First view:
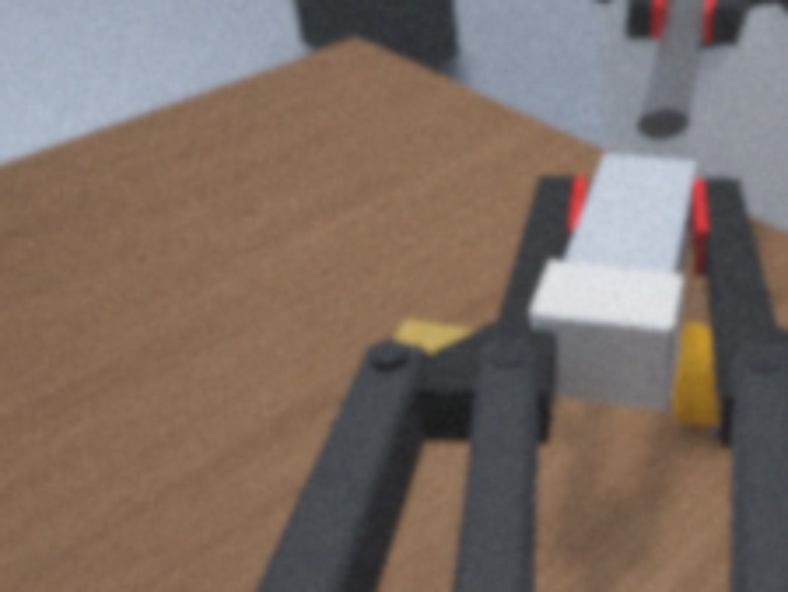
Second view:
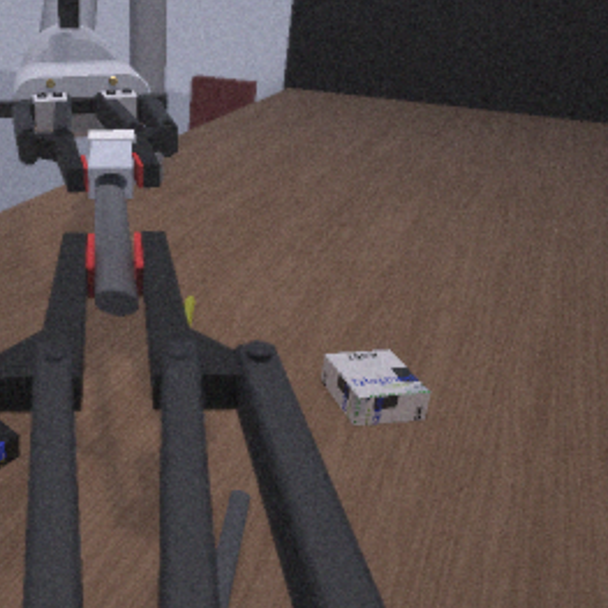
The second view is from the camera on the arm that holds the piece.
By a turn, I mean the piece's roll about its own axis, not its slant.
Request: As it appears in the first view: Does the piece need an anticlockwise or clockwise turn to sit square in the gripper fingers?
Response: Clockwise
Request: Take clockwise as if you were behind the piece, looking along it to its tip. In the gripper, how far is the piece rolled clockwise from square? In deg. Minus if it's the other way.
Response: 16
